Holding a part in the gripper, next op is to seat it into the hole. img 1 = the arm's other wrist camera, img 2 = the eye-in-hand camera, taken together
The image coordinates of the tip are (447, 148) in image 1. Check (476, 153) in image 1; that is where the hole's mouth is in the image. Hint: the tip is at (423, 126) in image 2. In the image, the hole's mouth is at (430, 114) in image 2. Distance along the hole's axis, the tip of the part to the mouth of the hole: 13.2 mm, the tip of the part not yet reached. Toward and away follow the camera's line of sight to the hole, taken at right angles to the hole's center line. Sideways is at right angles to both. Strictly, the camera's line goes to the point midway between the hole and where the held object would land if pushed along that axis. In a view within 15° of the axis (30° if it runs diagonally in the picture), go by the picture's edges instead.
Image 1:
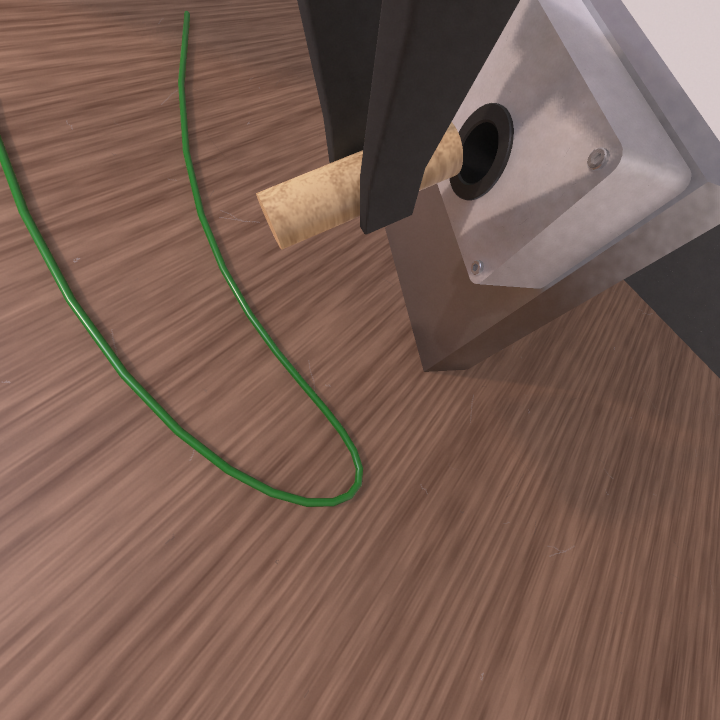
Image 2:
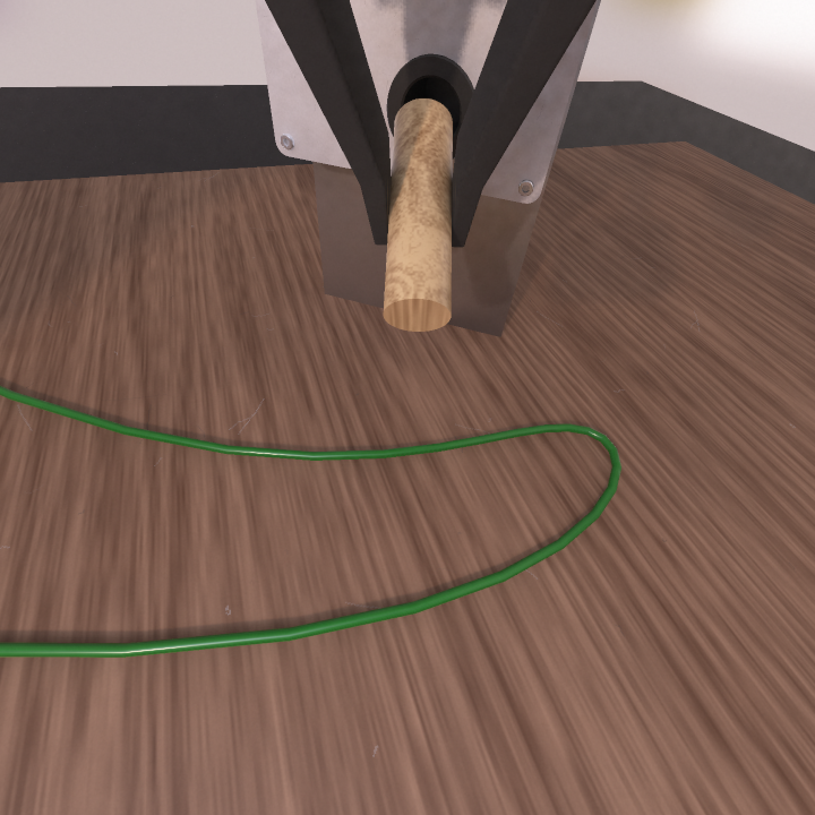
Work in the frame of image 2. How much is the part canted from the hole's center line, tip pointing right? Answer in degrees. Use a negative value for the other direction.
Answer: -13
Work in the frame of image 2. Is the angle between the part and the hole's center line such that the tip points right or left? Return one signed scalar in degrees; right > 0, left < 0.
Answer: -13
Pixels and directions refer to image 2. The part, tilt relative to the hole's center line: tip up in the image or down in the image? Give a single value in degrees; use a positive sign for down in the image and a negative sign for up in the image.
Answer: -26
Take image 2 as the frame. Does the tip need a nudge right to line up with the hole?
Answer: No
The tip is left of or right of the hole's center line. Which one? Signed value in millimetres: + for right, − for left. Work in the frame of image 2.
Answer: 1.3
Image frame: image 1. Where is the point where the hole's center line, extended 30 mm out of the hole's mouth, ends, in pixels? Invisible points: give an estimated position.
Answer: (405, 134)
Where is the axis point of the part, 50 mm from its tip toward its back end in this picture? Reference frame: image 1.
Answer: (315, 203)
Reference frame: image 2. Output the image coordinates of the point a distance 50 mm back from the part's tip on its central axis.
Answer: (418, 264)
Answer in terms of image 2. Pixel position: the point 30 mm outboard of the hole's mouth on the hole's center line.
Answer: (403, 142)
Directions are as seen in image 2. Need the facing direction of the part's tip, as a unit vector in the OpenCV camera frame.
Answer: [0.04, -0.96, 0.28]
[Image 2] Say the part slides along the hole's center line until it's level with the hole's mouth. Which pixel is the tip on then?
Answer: (434, 115)
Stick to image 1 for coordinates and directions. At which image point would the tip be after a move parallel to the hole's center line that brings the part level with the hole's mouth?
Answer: (477, 156)
